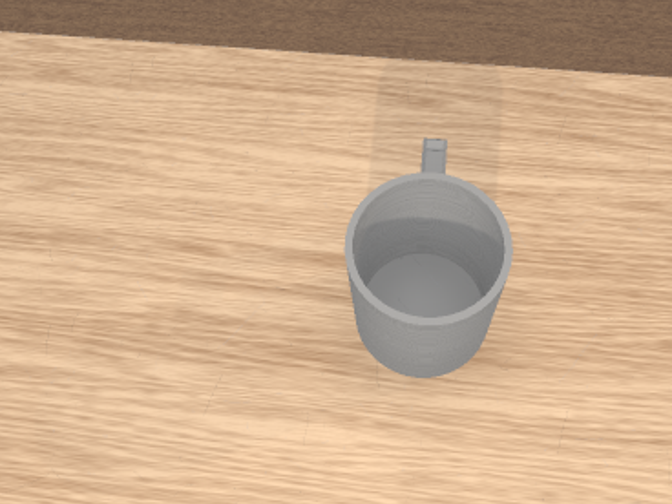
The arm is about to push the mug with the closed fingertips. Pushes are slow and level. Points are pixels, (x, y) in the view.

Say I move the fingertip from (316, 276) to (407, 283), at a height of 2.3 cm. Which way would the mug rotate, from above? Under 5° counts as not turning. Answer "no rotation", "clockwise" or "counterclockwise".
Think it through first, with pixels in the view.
In the view, it goes mostly right.
The center of mass is at (425, 275). Projected to the push's height, it's at (424, 286).
The push's line passes through the center of mass.
Pushing right, through the center of mass, slides it with almost no turn.
Answer: no rotation
